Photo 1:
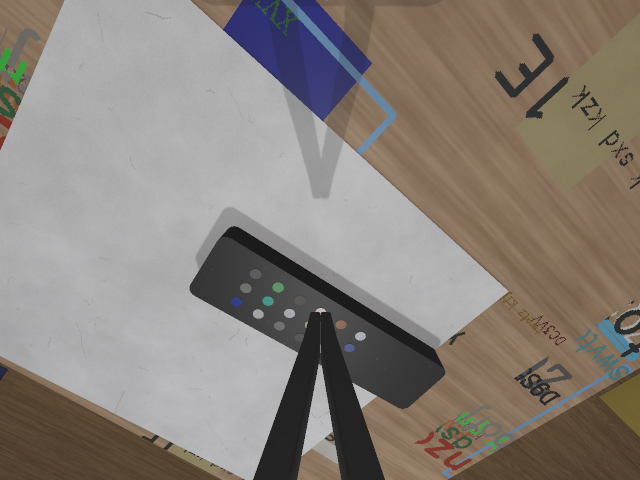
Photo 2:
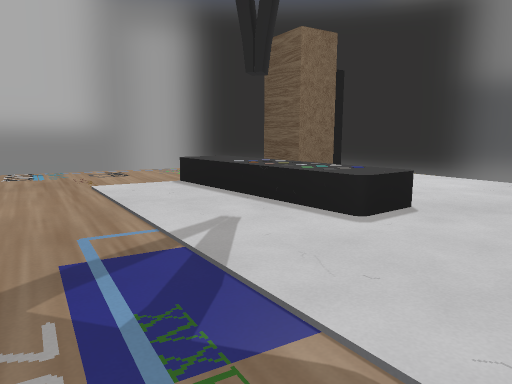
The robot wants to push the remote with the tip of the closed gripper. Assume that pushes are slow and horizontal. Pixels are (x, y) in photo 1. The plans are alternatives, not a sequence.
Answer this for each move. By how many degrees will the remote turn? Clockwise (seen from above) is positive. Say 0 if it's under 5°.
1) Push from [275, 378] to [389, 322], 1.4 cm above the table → -33
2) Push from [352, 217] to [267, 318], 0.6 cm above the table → -30
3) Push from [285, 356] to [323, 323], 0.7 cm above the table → 0
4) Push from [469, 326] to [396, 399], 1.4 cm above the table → 25
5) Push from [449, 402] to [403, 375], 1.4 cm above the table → 0
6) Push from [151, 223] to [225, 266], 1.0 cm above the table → 0
